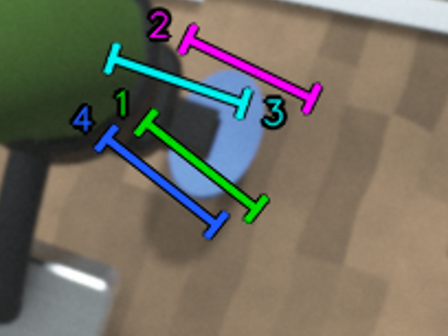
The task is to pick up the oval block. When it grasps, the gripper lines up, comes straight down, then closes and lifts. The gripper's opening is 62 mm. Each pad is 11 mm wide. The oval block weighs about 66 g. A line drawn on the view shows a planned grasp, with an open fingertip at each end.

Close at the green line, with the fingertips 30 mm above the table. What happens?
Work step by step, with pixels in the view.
Open fingertips: [146, 122] and [256, 209]
Way in: clear.
The fingers overlap it by 13 mm from their tips.
Width at the pads: 35 mm
Once gripped, the pads press on it about 15° from head-on.
Weight: about 66 g
Center of mass: [215, 136], 15 mm horizontally from the middle of where it's gripped
The pads can hold that.
Answer: It's held firmly, and lifts cleanly.
